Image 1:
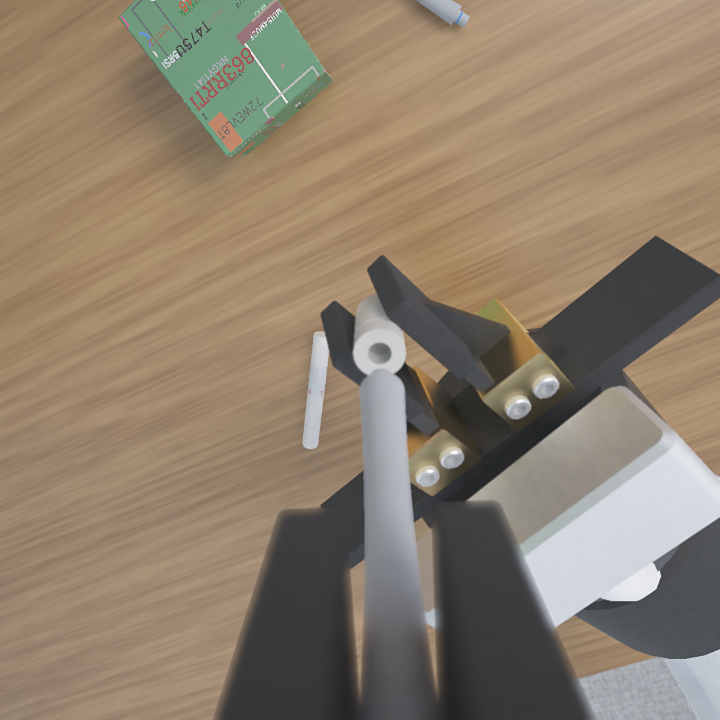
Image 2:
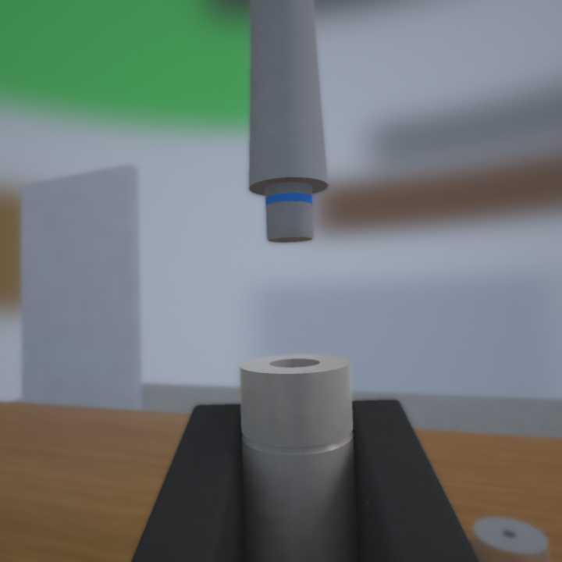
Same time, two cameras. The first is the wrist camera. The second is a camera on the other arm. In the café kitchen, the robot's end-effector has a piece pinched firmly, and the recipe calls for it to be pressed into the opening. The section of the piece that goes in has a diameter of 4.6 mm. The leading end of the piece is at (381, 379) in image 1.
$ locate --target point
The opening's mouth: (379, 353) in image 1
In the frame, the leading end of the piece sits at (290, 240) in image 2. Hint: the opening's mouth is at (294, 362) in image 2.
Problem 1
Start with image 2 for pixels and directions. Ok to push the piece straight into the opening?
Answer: Yes. It's lined up and straight, so push it straight in.
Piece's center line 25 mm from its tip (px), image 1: (385, 459)
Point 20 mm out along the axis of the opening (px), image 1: (382, 401)
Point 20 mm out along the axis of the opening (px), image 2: (287, 154)
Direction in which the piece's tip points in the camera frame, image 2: [0.03, 1.00, -0.03]
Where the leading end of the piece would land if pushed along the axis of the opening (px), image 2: (294, 362)
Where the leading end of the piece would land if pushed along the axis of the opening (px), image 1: (379, 353)
